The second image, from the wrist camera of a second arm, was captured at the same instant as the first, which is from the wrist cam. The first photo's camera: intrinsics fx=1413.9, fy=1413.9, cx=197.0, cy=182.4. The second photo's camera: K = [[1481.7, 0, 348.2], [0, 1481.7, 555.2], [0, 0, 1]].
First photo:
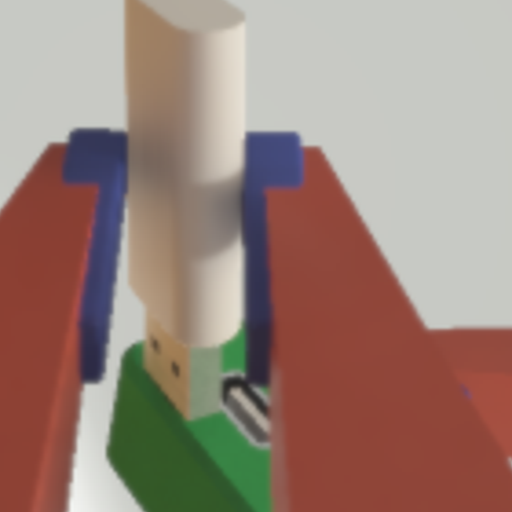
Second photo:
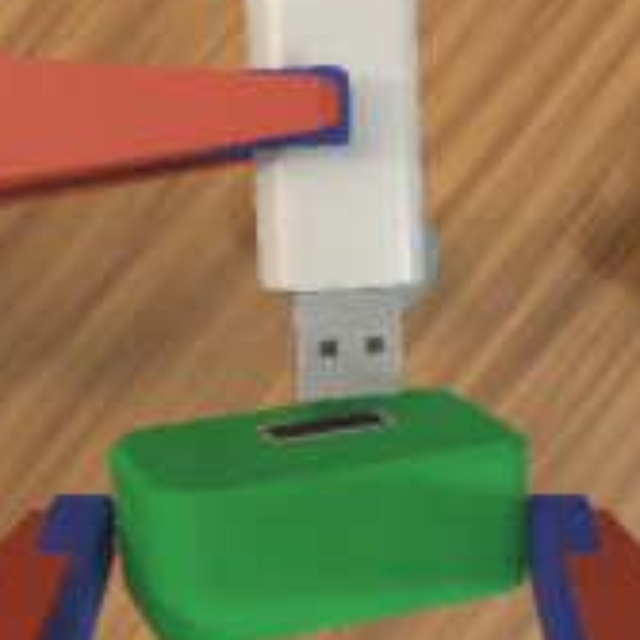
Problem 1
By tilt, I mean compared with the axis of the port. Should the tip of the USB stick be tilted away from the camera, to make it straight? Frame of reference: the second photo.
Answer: Yes

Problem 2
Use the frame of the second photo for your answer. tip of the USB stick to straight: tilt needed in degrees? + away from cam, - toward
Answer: +9°

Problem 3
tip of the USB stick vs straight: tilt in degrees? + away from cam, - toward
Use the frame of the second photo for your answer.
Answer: -9°

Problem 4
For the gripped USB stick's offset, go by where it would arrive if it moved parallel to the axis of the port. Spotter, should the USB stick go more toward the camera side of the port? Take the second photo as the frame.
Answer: Yes

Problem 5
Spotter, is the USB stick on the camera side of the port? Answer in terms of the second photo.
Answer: No

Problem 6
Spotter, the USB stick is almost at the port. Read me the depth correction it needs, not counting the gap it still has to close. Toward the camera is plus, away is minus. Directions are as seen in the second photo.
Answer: +8.1 mm

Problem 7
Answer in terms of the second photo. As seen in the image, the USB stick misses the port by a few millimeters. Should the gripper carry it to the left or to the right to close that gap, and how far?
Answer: To the left, 2.5 mm

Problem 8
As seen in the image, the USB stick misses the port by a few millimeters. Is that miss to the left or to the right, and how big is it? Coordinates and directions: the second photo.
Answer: To the right, 2.5 mm

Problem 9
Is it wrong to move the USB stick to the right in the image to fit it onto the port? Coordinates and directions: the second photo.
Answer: Yes
